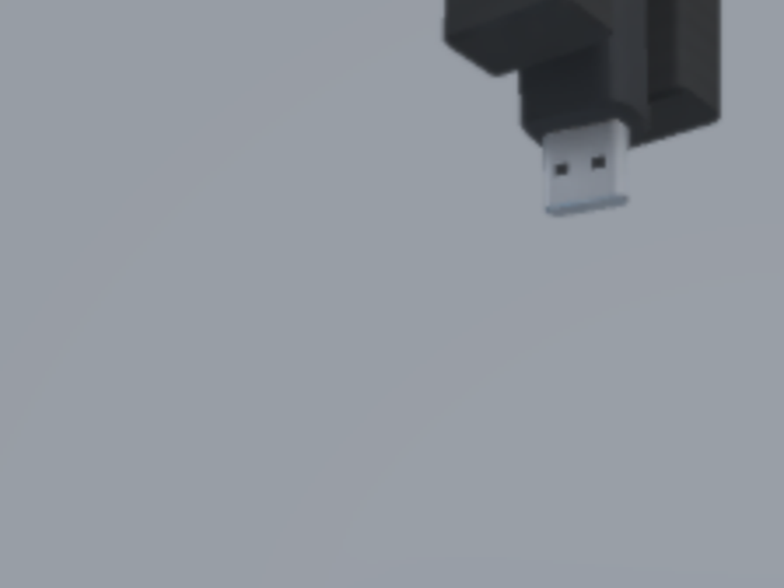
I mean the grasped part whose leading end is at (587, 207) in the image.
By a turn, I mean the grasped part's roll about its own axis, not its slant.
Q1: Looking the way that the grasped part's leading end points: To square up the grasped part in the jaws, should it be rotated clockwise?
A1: yes

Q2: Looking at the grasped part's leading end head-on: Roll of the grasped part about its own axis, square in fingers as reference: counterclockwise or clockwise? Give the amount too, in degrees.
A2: clockwise, 11°
